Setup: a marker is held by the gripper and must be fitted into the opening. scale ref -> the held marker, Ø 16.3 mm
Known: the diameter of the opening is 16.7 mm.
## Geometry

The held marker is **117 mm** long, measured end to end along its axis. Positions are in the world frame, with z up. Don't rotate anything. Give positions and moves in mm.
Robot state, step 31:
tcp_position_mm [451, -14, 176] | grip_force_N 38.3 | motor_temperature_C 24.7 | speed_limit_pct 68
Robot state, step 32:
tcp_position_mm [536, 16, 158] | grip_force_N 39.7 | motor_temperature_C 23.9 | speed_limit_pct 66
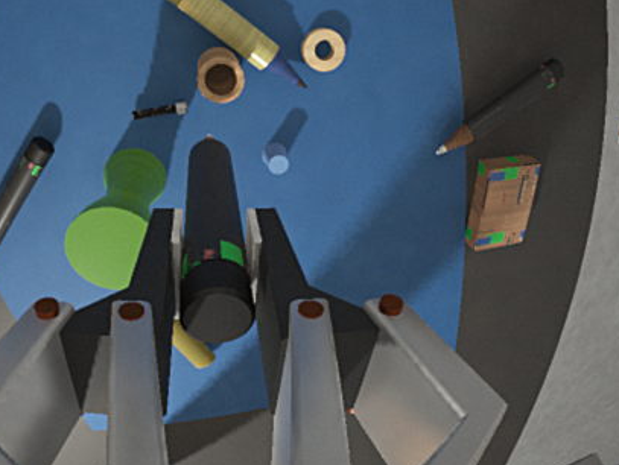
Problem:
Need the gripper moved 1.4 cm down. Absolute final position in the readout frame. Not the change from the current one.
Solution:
[536, 16, 144]
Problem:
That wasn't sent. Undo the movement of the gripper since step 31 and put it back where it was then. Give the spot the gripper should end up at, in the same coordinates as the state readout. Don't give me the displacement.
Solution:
[451, -14, 176]
